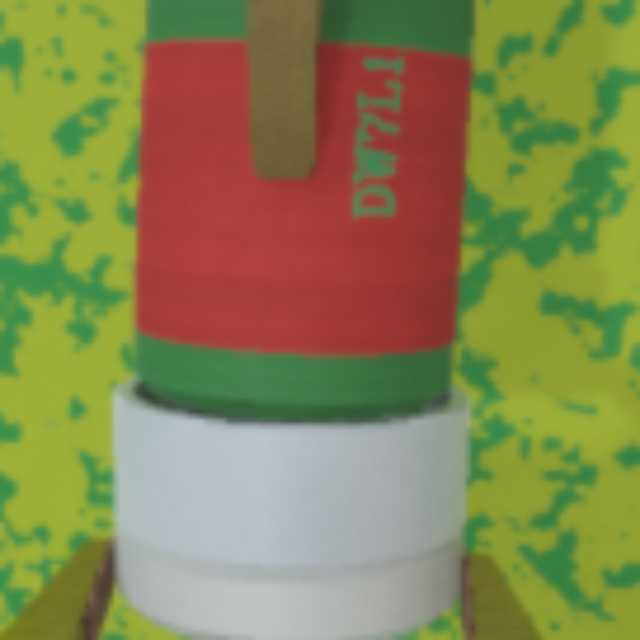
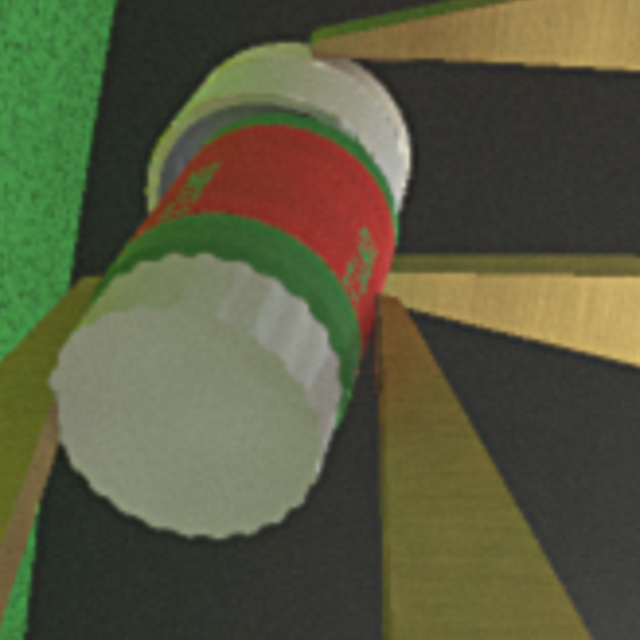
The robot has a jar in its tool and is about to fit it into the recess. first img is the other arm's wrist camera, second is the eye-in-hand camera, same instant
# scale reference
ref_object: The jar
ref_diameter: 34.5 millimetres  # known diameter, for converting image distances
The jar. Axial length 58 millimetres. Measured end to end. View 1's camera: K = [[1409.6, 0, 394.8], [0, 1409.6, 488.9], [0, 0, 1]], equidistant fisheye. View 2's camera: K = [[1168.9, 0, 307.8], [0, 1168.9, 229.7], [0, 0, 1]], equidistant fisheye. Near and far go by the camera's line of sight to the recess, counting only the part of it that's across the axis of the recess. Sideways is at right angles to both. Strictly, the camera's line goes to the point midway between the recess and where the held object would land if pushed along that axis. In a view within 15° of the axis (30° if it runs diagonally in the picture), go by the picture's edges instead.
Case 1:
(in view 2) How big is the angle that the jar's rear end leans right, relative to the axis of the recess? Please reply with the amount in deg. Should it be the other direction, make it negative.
-1

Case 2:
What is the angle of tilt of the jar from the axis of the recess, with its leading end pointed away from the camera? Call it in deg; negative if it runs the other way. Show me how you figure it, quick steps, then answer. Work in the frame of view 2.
If it were straight, the jar would be seen about 30° from end-on
It's seen about 29° from end-on
Its rear end leans 30 - 29 = 1° towards the camera, so its leading end points away from the camera
Final answer: 1

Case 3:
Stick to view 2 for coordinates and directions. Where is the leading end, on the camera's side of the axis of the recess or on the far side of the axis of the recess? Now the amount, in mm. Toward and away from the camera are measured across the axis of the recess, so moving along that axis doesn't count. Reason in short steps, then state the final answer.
View 2: leading end at (289, 212), recess at (266, 208)
View 1: leading end at (291, 391), recess at (292, 389)
Let g be the gap along the axis, d the offset away from view 2's camera, and s the offset to the right in view 2
s ≈ 3.5 mm
In view 2 it looks -1.2 mm out along the axis: 0.5 g + 0.87 d - 0.02 s = -1.2
In view 1 it looks -0.2 mm out along the axis: 0.98 g + 0.08 d - 0.17 s = -0.2
Solving: g = 0.5 mm, d = -1.6 mm
Final answer: camera's side, 1.6 mm
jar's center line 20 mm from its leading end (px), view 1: (300, 206)
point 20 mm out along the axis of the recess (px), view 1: (296, 209)
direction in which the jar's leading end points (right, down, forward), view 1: [-0.06, 0.97, 0.24]
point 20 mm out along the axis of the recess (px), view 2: (234, 271)
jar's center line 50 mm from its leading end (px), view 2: (199, 392)
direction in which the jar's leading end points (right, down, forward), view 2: [0.20, -0.44, 0.87]
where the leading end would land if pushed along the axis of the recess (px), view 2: (290, 210)
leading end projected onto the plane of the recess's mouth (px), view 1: (291, 396)
